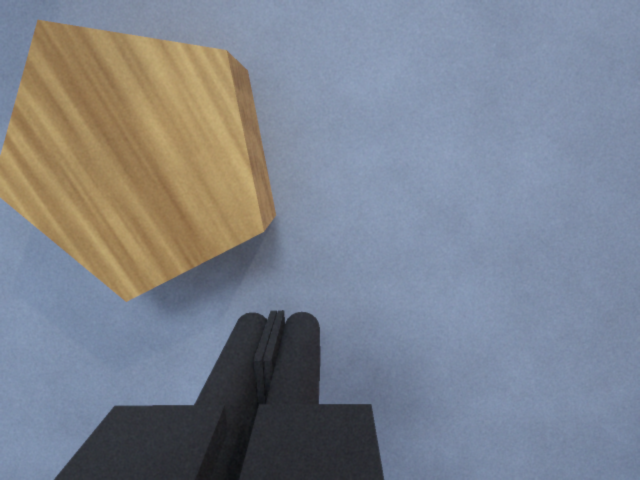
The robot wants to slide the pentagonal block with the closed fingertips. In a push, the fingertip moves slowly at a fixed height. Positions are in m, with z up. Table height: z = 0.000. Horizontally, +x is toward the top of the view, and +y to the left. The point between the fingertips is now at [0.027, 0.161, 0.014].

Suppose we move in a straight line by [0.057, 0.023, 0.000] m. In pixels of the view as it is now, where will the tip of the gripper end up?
[197, 165]

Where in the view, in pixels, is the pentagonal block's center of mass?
[151, 163]

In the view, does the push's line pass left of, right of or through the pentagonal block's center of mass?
Right of it

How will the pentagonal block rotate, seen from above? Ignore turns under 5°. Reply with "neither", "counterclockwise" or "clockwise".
counterclockwise

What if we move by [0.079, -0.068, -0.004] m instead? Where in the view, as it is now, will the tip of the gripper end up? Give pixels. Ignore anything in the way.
[511, 87]

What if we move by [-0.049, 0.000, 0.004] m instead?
[281, 472]

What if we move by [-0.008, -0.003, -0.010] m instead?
[292, 345]

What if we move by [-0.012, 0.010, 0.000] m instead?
[251, 373]
